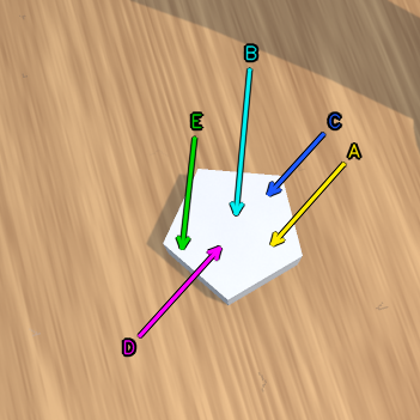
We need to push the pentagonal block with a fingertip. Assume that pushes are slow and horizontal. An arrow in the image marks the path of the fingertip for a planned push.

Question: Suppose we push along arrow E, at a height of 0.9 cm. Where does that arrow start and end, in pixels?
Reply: From (194, 138) to (182, 247)

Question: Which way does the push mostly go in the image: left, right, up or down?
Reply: down

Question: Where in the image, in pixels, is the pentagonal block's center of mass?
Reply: (234, 233)

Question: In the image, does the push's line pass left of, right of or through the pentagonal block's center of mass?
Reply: Left of it

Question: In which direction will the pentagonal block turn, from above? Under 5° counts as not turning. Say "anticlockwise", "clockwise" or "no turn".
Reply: anticlockwise
